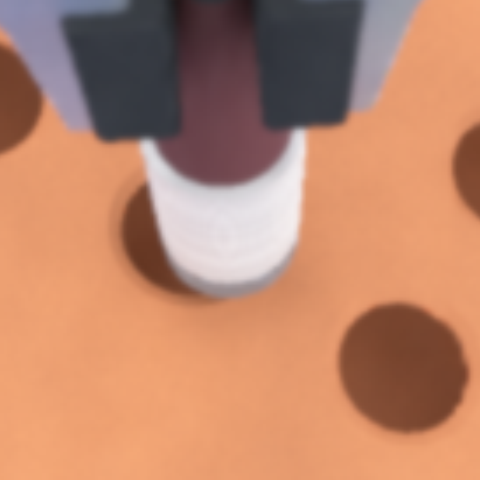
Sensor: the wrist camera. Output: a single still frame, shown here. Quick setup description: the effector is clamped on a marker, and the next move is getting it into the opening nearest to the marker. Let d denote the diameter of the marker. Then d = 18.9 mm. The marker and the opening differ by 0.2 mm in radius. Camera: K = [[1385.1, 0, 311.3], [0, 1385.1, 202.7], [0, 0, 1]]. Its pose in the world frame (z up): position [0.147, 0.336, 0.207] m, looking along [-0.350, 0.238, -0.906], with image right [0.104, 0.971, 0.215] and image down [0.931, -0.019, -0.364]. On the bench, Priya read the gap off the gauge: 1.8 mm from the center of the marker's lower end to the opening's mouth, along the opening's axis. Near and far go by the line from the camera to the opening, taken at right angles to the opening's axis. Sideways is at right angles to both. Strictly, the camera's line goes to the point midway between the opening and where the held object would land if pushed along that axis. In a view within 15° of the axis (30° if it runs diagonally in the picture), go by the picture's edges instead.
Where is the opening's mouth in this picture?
[190, 228]
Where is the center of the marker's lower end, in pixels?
[230, 235]
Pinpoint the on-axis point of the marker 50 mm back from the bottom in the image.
[219, 94]
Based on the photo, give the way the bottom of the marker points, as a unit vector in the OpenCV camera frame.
[-0.03, 0.32, 0.95]
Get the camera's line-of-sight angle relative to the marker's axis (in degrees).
17°
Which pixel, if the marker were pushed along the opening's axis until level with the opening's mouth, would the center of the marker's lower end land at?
[228, 239]
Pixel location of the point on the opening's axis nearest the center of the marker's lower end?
[191, 223]
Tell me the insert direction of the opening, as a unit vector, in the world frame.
[0.00, 0.00, -1.00]
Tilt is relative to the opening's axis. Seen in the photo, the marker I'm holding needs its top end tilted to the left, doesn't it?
No
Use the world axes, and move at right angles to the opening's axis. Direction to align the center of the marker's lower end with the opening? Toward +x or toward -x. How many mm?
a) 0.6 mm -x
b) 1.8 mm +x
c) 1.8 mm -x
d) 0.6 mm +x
c
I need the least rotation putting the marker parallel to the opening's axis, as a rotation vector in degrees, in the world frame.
[-11, -2, 0]
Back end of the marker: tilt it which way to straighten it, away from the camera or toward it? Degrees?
Away from the camera, 7°
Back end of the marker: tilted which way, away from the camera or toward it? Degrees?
Toward the camera, 7°
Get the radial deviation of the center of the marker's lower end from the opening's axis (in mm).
5.7 mm
